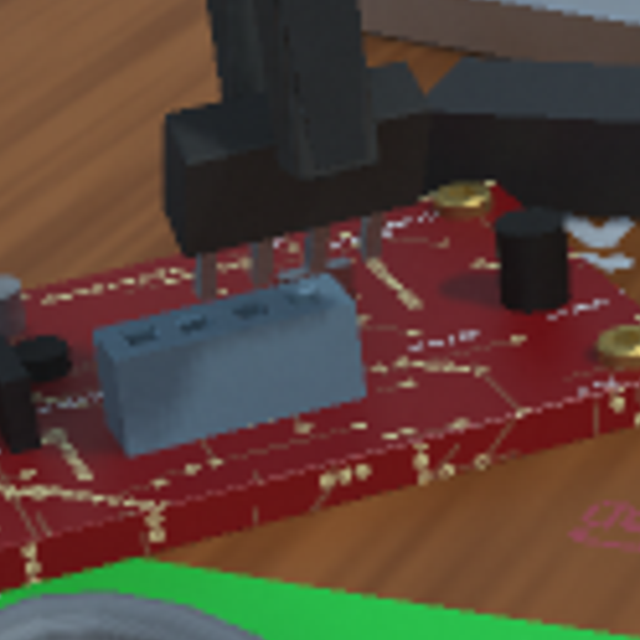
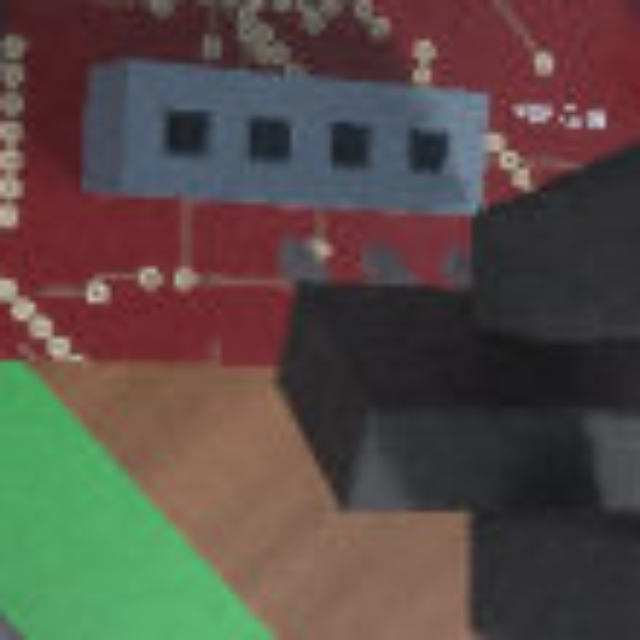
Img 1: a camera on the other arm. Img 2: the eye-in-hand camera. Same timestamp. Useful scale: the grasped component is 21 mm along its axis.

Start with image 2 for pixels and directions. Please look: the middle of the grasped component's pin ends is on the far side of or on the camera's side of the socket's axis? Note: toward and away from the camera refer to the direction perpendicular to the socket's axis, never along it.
Far side
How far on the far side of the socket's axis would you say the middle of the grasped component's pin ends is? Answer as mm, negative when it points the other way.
4
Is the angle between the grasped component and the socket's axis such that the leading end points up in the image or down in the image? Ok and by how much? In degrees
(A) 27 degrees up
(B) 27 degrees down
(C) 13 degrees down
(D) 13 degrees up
A
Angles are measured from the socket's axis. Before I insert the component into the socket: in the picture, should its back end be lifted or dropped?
Lifted
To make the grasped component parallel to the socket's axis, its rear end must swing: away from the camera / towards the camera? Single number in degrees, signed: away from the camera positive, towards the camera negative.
1
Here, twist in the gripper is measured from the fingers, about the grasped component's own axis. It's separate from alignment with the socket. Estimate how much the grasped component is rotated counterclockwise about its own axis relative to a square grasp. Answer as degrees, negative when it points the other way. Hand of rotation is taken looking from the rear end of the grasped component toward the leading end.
0
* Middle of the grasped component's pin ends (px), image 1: [287, 274]
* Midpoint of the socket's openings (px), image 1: [223, 316]
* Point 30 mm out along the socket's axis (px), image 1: [182, 0]
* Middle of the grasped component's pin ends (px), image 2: [416, 258]
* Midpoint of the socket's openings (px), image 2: [313, 141]
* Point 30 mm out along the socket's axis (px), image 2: [557, 126]
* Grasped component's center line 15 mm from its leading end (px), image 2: [515, 399]
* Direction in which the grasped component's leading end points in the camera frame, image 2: [-0.33, -0.55, 0.77]
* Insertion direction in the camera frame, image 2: [-0.40, -0.11, 0.91]
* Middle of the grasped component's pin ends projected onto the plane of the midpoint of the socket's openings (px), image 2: [379, 254]
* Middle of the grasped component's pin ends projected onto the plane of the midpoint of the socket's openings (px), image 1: [294, 330]
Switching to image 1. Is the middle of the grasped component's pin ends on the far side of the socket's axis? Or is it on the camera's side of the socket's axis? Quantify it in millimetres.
5 mm to the camera's side
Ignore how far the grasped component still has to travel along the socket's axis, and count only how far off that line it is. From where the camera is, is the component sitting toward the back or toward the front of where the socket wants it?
front
